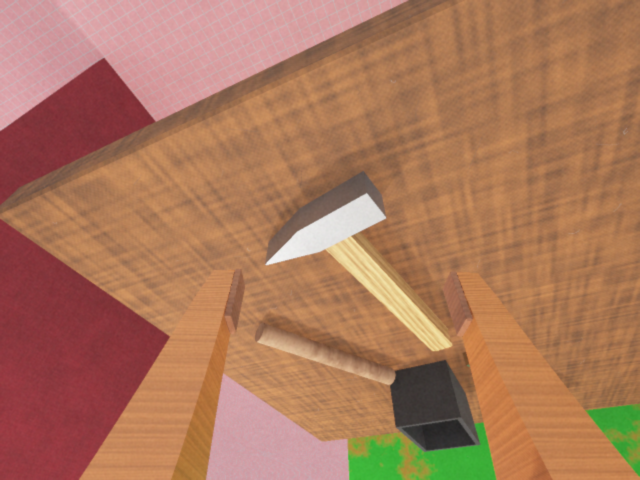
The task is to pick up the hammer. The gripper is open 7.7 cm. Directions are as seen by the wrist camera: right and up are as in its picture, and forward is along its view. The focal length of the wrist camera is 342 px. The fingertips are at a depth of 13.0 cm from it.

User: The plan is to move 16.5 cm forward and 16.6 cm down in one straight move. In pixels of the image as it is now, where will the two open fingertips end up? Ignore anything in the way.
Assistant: (286, 449) and (375, 450)

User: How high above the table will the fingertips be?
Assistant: 7.8 cm

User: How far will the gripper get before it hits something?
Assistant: All the way
